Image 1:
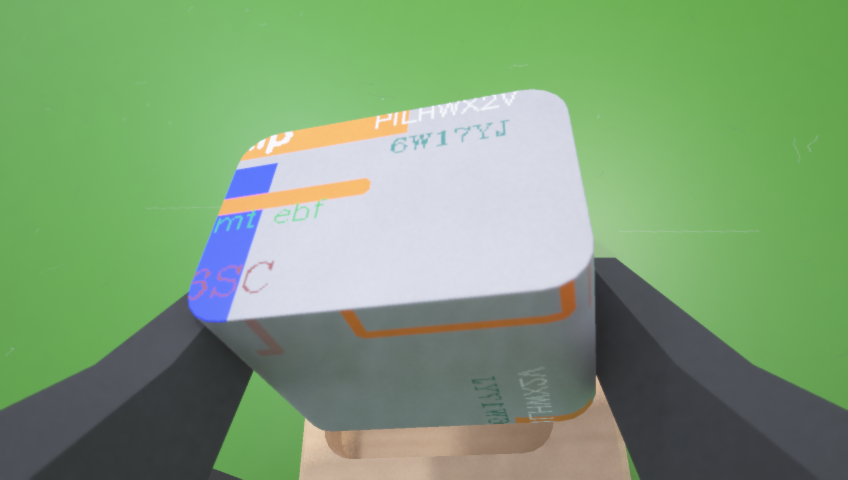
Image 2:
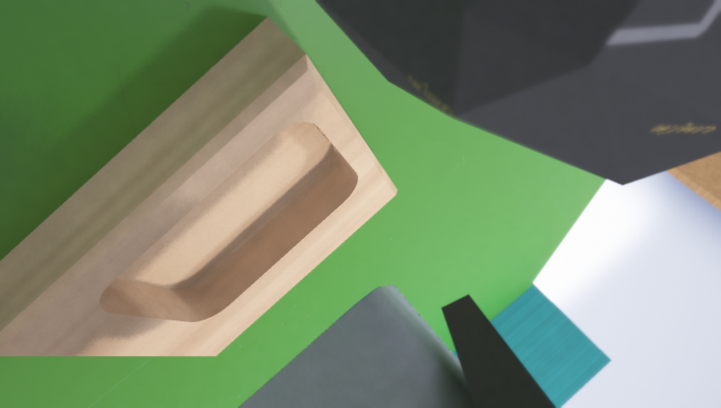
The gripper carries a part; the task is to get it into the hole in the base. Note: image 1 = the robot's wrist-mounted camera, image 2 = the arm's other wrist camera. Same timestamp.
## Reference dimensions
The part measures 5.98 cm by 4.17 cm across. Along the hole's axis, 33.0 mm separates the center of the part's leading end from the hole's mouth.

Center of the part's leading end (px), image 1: (443, 331)
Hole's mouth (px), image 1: (432, 370)
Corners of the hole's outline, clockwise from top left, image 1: (334, 306), (538, 285), (557, 452), (321, 460)
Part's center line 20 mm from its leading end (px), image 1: (420, 279)
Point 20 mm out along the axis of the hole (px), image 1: (413, 350)
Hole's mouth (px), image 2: (247, 235)
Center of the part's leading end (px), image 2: (284, 375)
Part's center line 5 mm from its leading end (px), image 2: (299, 394)
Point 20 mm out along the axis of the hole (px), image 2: (290, 297)
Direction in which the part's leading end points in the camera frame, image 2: [-0.64, -0.73, 0.23]
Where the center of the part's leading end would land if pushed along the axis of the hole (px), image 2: (214, 264)
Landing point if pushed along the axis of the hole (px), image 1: (471, 369)
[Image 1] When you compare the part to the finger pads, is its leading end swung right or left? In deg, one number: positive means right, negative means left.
14
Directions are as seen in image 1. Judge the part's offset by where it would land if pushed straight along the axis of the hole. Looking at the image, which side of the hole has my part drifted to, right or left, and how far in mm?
Right, 10.6 mm
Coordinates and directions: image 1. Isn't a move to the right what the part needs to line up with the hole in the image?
No
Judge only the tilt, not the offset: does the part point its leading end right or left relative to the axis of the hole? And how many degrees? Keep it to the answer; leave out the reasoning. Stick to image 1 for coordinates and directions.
0 degrees
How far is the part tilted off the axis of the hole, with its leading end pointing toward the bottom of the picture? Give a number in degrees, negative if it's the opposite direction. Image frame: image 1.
12
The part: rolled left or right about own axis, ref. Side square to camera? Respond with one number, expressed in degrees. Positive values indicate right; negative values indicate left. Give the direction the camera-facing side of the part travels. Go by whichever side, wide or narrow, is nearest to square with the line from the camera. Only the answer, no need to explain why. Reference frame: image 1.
-22
